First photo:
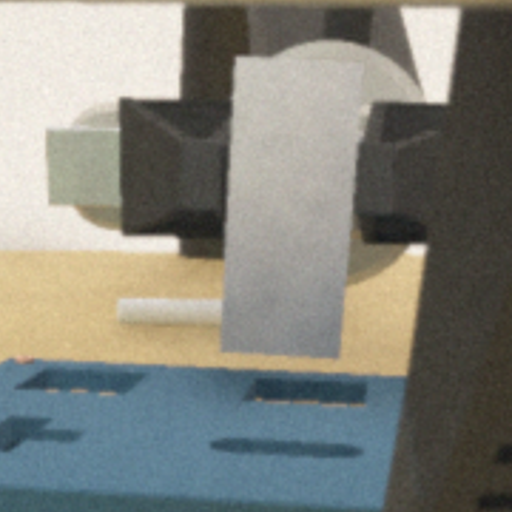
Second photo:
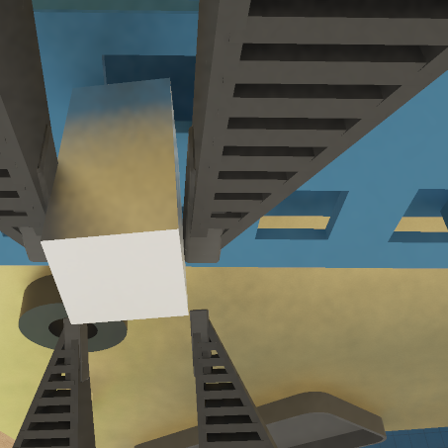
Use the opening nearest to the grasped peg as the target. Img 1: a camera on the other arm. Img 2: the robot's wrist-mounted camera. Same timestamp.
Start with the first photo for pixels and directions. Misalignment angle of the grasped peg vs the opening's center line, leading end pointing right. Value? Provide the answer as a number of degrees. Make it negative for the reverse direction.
-2
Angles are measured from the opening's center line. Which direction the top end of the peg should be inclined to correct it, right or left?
It should be inclined to the left.
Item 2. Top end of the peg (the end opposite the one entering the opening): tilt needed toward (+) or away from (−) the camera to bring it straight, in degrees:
9°
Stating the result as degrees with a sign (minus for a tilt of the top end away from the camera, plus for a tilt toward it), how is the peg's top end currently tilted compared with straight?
-9°
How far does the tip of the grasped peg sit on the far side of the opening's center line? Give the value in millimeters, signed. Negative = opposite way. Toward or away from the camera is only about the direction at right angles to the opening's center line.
-2.1
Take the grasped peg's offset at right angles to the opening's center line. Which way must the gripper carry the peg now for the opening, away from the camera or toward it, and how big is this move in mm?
Away from the camera, 2.1 mm.
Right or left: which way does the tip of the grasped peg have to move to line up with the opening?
right
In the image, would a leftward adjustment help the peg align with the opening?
No
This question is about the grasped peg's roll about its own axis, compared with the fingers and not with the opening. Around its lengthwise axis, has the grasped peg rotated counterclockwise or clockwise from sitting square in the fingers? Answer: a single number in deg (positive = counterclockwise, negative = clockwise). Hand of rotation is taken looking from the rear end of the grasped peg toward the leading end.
7
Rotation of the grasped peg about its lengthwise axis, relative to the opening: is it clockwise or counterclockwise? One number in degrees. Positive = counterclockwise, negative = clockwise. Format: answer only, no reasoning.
7
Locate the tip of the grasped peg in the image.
(278, 355)
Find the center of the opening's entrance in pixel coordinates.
(307, 391)
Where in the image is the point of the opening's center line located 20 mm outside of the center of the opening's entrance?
(312, 282)
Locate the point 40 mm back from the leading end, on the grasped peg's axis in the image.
(294, 124)
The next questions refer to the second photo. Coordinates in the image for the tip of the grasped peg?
(128, 125)
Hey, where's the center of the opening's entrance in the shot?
(153, 96)
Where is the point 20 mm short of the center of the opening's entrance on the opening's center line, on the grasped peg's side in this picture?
(152, 156)
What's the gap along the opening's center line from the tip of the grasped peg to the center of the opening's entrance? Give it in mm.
7.0 mm
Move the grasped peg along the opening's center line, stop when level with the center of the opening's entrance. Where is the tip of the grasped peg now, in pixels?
(129, 105)
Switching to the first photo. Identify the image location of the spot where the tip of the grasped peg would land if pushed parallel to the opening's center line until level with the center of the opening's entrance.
(276, 392)
